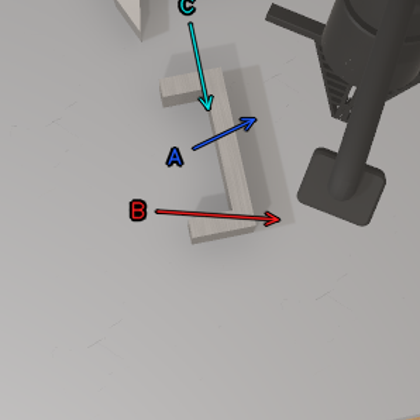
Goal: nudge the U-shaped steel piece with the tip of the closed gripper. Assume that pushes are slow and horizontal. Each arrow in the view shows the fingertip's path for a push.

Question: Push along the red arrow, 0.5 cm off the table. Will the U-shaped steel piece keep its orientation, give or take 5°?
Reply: No
